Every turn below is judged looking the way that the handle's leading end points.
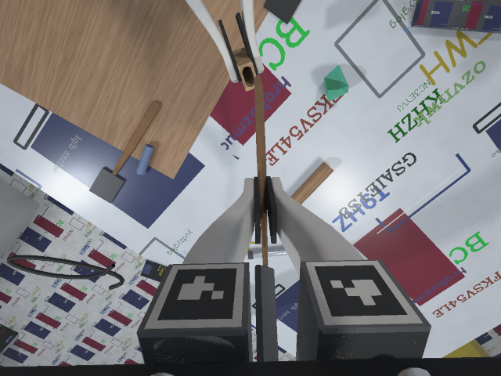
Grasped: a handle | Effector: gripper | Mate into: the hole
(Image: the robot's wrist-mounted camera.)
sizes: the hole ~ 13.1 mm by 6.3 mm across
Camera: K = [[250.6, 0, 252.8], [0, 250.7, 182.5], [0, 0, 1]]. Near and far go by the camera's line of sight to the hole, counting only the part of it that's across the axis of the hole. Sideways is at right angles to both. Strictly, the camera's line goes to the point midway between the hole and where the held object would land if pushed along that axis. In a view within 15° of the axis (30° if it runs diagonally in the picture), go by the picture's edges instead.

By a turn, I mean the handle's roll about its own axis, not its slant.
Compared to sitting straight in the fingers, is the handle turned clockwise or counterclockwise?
counterclockwise
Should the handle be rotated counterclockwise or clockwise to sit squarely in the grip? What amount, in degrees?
13.7° clockwise
